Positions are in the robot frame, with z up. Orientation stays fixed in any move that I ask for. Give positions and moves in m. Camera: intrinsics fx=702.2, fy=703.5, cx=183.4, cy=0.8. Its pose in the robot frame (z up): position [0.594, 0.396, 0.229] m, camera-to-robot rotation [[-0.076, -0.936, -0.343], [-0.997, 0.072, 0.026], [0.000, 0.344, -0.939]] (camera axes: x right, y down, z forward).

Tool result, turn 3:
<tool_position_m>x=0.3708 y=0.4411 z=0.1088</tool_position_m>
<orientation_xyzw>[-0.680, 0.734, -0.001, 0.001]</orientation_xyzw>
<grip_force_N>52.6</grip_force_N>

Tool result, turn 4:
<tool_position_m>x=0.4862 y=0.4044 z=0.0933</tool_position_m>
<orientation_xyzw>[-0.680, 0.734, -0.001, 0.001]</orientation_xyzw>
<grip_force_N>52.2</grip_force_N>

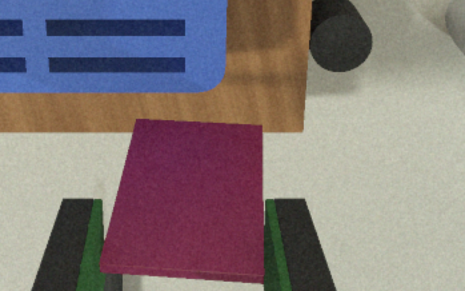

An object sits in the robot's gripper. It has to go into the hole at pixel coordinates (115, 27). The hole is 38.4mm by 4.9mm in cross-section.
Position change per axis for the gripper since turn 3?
x=0.1154 y=-0.0367 z=-0.0155
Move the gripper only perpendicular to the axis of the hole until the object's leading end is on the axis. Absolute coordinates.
x=0.5172 y=0.4252 z=0.0933
